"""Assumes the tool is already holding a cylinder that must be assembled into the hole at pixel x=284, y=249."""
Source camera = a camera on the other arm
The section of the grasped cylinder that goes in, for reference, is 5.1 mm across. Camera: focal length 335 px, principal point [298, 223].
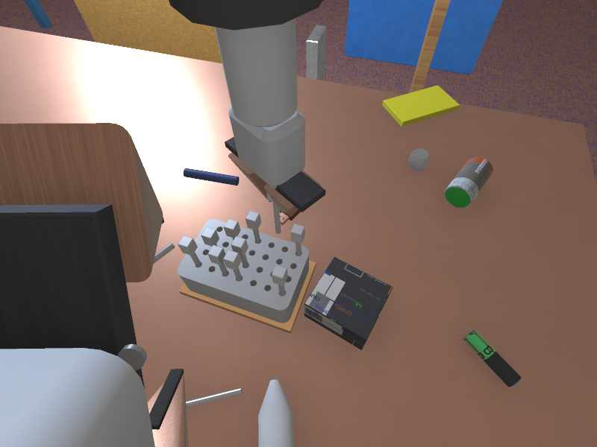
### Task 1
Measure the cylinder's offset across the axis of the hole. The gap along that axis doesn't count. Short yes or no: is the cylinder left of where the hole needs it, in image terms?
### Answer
Yes

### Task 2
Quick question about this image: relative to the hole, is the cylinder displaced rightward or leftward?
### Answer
It's displaced leftward.

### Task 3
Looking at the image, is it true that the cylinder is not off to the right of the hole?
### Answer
Yes

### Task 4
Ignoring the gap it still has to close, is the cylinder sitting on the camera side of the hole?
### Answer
No

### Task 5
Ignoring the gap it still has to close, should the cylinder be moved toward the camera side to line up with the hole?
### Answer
Yes
